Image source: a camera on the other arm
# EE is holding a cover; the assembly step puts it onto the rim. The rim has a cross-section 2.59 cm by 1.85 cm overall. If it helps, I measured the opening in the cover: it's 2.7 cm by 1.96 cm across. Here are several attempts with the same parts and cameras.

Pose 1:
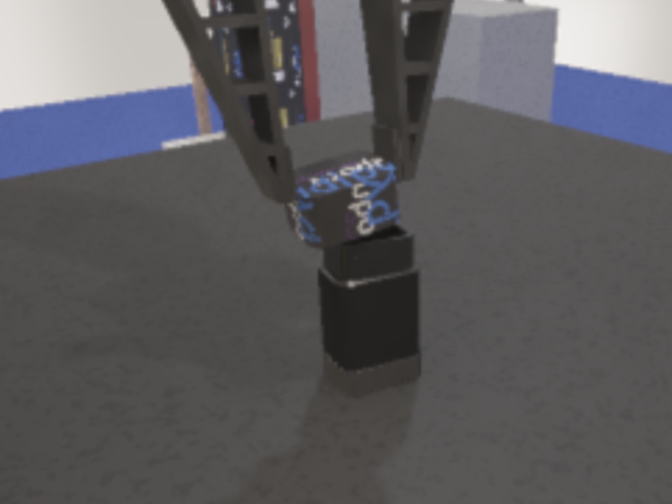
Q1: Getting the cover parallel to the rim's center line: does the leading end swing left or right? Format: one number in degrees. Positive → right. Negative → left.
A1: -6
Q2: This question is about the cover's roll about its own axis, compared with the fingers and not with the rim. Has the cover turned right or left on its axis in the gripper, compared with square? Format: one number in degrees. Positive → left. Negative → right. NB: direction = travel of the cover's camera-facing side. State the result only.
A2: -3
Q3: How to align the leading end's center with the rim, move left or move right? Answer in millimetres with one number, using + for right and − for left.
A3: 7
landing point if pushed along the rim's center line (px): [345, 235]
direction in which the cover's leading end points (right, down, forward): [0.08, 0.78, 0.62]
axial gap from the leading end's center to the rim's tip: 4 mm

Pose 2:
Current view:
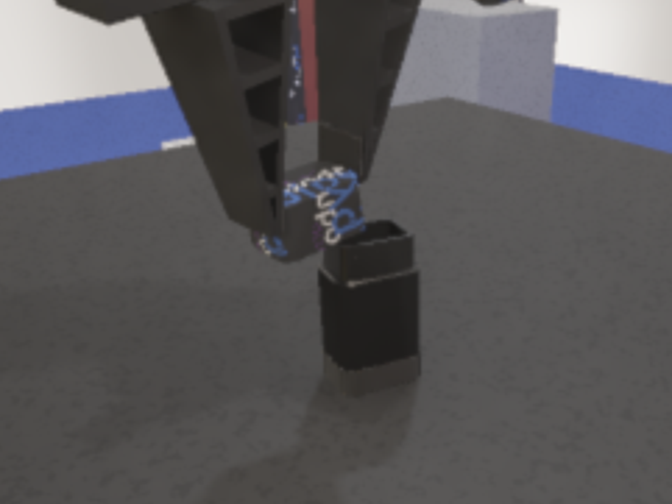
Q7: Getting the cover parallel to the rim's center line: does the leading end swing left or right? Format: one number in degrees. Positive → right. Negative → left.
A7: -8
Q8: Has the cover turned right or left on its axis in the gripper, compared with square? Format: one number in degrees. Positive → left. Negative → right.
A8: 20
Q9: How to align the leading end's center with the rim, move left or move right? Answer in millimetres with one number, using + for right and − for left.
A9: 18
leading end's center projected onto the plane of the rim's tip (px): [309, 243]
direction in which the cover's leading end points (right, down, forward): [0.11, 0.79, 0.61]
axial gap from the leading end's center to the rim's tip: 3 mm

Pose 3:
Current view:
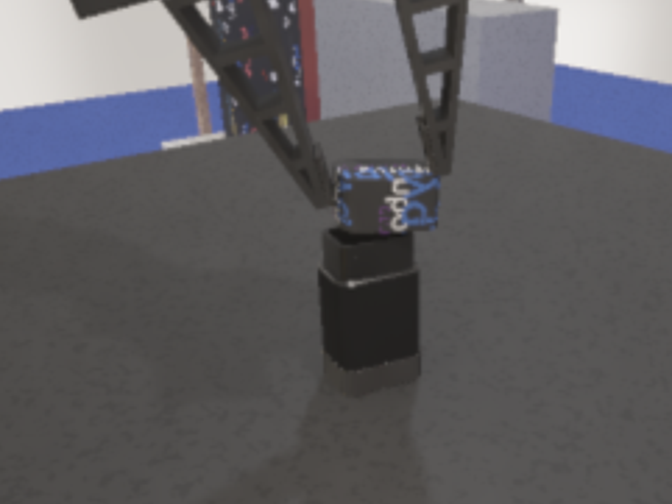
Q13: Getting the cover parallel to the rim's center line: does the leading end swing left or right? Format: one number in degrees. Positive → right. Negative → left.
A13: 3
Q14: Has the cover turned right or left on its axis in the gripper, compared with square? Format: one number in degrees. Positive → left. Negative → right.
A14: -11
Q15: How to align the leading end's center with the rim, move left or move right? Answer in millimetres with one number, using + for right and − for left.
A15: -6
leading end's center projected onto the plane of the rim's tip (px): [384, 227]
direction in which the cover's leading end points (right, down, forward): [-0.07, 0.86, 0.50]
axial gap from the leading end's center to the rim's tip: 3 mm

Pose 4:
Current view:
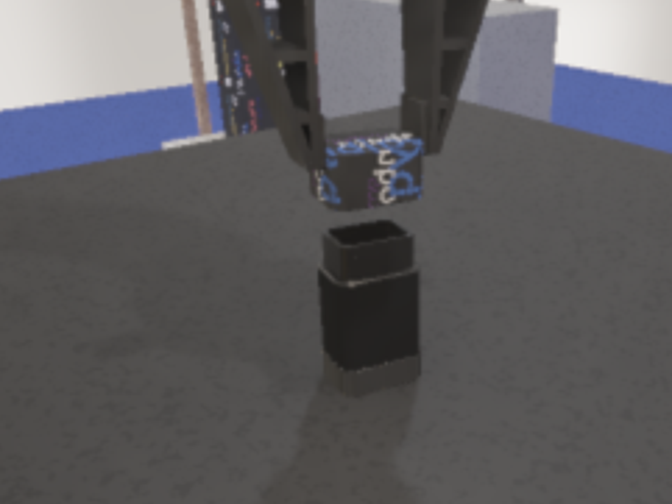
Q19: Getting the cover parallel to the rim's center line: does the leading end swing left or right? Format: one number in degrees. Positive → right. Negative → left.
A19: 0
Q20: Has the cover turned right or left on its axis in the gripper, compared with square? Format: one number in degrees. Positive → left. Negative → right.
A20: 0
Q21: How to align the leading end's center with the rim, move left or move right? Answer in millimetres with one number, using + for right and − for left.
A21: 0
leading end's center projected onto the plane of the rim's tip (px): [367, 232]
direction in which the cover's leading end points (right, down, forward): [-0.02, 0.85, 0.53]
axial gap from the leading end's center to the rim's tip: 12 mm

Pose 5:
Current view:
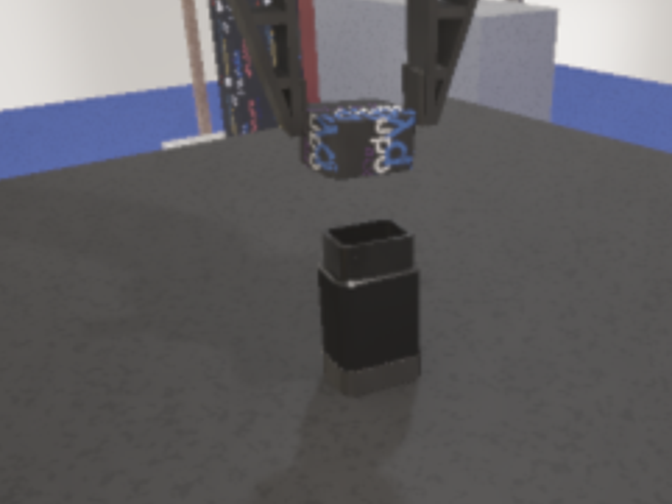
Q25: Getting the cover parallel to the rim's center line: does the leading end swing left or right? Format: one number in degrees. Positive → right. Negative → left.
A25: 4
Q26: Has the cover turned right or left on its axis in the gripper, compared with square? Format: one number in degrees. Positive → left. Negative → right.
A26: -15
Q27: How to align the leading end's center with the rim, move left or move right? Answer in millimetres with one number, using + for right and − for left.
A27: 3
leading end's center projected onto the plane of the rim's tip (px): [359, 227]
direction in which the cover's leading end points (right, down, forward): [-0.08, 0.85, 0.52]
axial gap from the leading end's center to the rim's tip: 20 mm
